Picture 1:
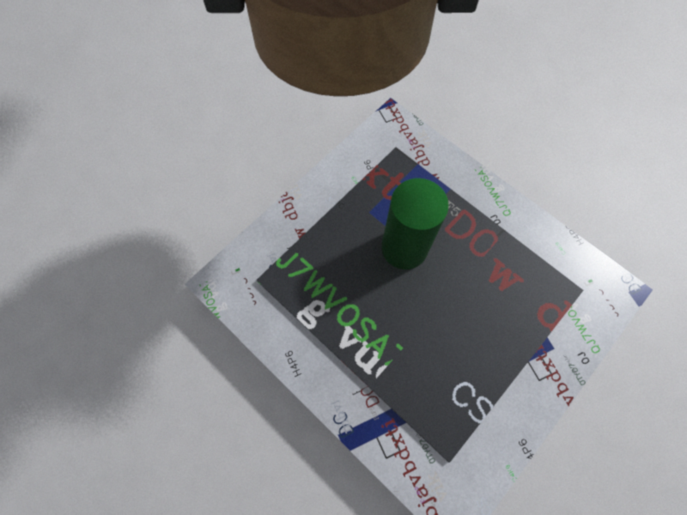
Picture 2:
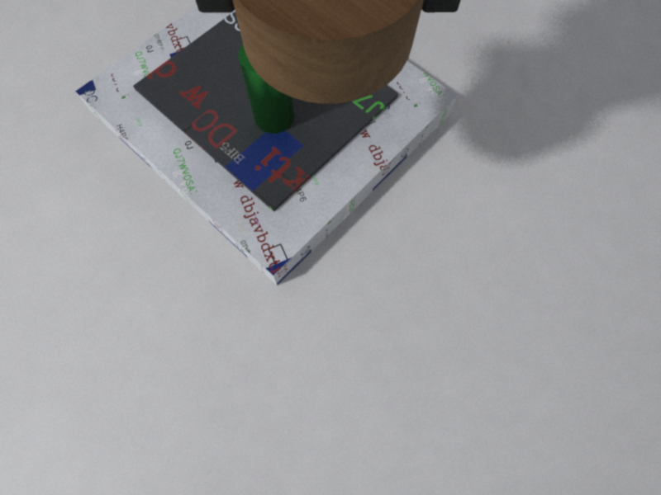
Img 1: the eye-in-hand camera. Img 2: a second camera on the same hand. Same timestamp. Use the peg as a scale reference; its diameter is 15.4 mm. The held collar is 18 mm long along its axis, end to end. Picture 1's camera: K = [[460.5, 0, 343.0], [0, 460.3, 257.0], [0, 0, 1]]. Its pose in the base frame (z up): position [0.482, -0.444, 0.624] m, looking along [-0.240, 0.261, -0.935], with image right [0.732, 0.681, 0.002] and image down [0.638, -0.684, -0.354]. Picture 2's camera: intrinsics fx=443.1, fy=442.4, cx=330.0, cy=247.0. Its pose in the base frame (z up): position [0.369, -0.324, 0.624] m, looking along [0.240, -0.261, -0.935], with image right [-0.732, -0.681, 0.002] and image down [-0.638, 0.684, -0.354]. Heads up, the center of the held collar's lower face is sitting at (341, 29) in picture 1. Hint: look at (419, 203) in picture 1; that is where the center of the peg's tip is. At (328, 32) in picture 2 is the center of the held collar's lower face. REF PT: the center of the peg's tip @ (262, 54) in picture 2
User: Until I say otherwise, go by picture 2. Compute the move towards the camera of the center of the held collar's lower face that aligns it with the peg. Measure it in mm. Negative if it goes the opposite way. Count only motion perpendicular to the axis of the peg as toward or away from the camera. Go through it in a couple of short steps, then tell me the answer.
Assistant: Picture 2: bottom at (328, 32), peg at (262, 54)
Picture 1: bottom at (341, 29), peg at (419, 203)
Let g be the gap along the axis, d the offset away from picture 2's camera, and s the offset to the right in picture 2
s ≈ 17.8 mm
In picture 2 it looks 2.4 mm out along the axis: 0.71 g + 0.71 d - 0.06 s = 2.4
In picture 1 it looks 30.8 mm out along the axis: 0.48 g - 0.78 d - 0.39 s = 30.8
Solving: g = 33.0 mm, d = -28.1 mm
=> -28.1
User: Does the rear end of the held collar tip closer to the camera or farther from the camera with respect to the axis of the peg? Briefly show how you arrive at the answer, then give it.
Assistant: If it were straight, the held collar would be seen about 47° from end-on
It's seen about 44° from end-on
Its rear end leans 47 - 44 = 3° closer to the camera, so its bottom points farther from the camera
=> Closer
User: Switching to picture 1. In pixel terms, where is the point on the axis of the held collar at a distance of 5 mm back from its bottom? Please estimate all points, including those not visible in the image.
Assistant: (341, 9)
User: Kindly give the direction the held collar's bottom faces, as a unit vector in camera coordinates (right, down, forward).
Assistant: [0.00, 0.40, 0.92]
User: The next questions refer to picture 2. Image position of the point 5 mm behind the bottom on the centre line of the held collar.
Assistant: (328, 14)
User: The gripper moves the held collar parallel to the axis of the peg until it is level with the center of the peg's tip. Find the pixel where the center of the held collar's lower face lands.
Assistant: (328, 121)
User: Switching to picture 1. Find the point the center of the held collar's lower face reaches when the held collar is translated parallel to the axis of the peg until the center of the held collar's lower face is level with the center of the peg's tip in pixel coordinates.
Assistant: (341, 123)
